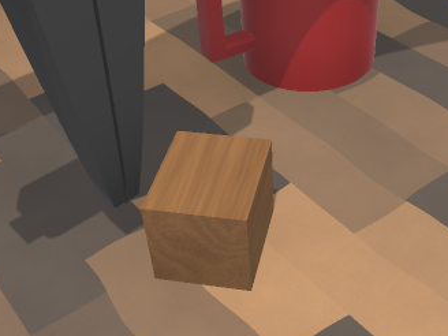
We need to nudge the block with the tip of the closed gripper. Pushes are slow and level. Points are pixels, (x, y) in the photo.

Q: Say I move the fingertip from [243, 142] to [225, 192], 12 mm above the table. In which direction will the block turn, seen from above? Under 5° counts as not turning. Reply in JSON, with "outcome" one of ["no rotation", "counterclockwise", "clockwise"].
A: {"outcome": "no rotation"}

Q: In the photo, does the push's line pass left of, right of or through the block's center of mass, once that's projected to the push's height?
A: Through it

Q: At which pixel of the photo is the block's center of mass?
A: [213, 209]

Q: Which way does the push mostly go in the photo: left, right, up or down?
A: down
